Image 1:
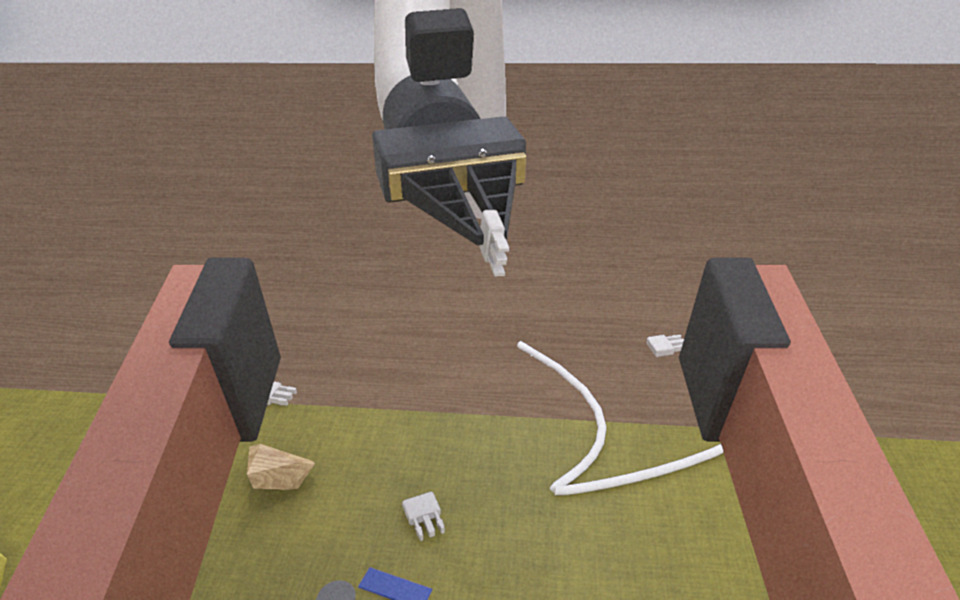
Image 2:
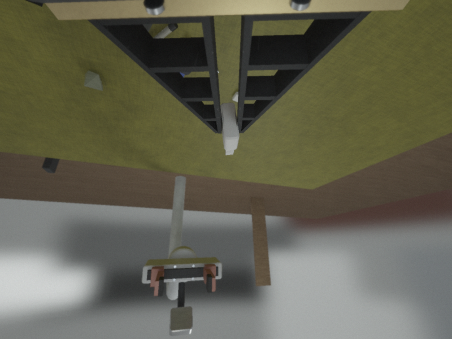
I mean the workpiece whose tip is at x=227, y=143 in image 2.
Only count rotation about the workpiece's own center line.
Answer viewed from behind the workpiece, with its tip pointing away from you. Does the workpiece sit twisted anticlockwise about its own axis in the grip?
Yes
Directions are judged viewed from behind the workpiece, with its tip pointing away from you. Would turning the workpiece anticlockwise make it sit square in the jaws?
No
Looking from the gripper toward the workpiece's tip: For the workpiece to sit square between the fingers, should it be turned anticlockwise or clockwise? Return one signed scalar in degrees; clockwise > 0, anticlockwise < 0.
6
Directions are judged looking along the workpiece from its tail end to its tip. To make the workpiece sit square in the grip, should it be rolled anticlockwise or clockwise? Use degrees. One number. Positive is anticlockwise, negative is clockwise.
-6
